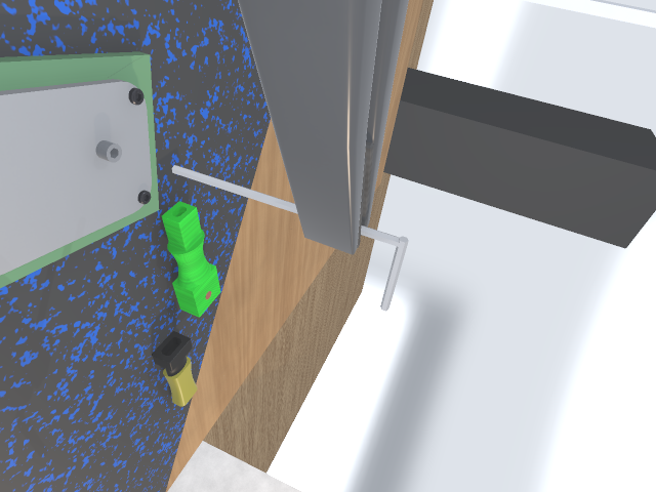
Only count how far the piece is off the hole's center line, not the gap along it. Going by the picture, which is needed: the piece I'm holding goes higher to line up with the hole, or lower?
lower
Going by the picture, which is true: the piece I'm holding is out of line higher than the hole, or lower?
higher
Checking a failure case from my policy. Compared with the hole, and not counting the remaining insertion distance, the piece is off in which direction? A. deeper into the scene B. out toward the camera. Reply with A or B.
B
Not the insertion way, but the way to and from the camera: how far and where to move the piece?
3 mm farther from the camera
